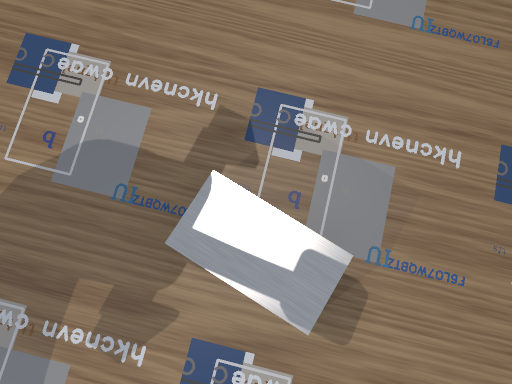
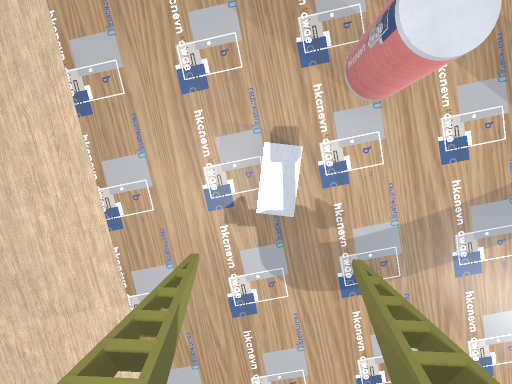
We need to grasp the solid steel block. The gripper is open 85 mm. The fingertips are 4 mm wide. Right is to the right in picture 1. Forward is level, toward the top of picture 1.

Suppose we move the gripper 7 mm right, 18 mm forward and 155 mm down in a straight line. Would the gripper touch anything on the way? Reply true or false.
true
